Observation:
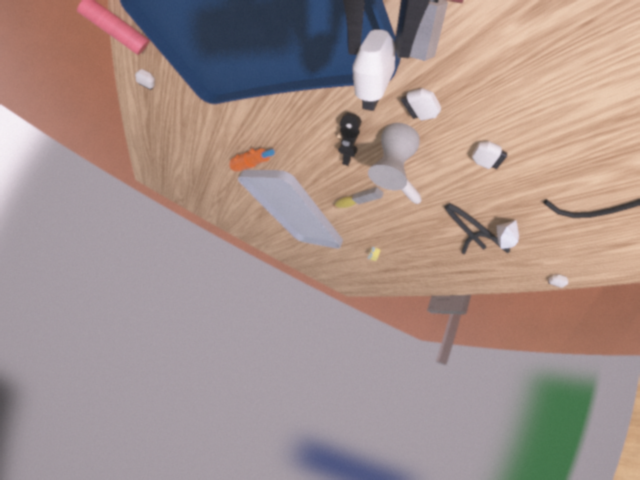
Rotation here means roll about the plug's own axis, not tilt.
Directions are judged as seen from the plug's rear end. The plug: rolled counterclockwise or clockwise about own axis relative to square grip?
Clockwise
